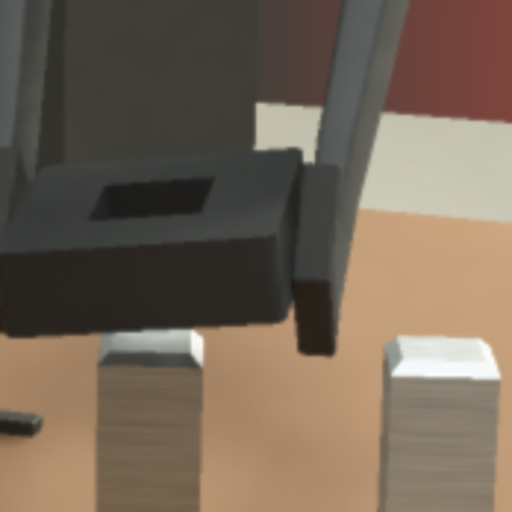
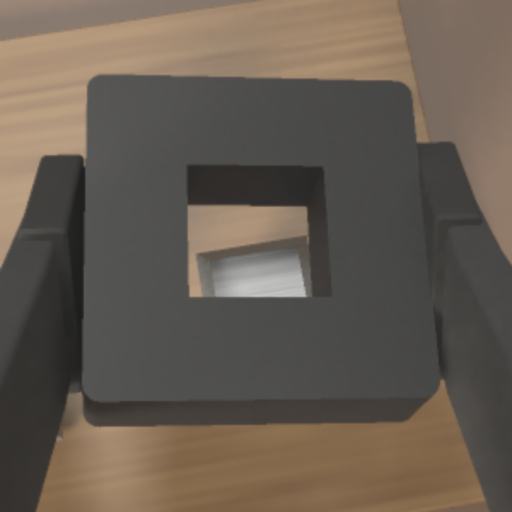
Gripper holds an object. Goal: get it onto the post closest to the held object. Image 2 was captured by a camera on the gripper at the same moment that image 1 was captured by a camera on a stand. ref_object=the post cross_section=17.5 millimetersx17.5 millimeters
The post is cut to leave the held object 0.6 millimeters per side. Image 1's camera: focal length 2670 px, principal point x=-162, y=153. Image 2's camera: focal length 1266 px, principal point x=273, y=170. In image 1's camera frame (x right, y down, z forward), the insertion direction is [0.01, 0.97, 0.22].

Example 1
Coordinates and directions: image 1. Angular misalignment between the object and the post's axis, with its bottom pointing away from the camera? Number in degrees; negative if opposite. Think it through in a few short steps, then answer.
Bottom at x=162, y=282
10 mm back along its center line: x=155, y=225
If it were straight, that would be at x=164, y=224
The difference has a component of 1.1 px closer to the camera
At about 1.5 px/mm, that's 1.1 / 1.5 = 0.7 mm
Its top leans asin(0.7 / 10) = 4° that way, so its bottom points farther from the camera
So: 4
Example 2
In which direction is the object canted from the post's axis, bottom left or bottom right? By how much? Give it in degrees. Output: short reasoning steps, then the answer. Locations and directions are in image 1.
Bottom at x=162, y=282
10 mm back along its center line: x=155, y=225
If it were straight, that would be at x=164, y=224
The difference has a component of 8.6 px left
At about 6.07 px/mm, that's 8.6 / 6.07 = 1.4 mm
Its top leans asin(1.4 / 10) = 8° that way, so its bottom points right
So: 8° right
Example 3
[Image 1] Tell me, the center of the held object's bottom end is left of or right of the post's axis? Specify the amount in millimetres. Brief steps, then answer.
Bottom at x=162, y=282, post at x=151, y=340
Gap along the axis ≈ 10.9 mm
Pushed straight on, it lands at x=161, y=344
Its miss has a component of 10.5 px right
Scale that way ≈ 5.99 px/mm
Offset = 10.5 / 5.99 = 1.8 mm
So: 1.8 mm right
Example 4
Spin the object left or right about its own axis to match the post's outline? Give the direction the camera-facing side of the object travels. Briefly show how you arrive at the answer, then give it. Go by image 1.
Across its bottom, its midline runs from x=29, y=290 to x=300, y=273
Matched to the post, that would run from x=27, y=296 to x=300, y=267
So it's rolled about 8° left
So: right
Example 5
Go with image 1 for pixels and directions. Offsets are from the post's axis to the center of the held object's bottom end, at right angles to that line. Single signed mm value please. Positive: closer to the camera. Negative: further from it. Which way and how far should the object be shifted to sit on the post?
-2.2
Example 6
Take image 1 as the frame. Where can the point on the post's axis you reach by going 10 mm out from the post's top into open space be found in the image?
x=152, y=283
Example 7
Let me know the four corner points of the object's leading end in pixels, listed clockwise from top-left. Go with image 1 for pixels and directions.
x=53, y=244, x=313, y=227, x=286, y=324, x=2, y=340
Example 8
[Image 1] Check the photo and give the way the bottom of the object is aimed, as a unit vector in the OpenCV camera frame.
[0.16, 0.95, 0.27]
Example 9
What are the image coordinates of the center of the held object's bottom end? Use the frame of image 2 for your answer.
x=245, y=266
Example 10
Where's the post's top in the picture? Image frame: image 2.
x=260, y=295
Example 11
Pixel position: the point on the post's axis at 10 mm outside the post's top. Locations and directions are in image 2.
x=260, y=280
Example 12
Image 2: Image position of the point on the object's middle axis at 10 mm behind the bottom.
x=254, y=242
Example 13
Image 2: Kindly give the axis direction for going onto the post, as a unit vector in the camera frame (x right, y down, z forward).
[-0.01, 0.31, 0.95]
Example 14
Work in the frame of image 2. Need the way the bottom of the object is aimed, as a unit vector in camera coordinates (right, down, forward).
[-0.13, 0.40, 0.91]
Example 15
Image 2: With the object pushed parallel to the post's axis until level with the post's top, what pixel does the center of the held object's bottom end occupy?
x=246, y=283
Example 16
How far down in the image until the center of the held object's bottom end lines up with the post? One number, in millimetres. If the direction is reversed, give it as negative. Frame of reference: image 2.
1.8
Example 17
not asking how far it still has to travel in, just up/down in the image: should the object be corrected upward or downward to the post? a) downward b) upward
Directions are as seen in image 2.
a
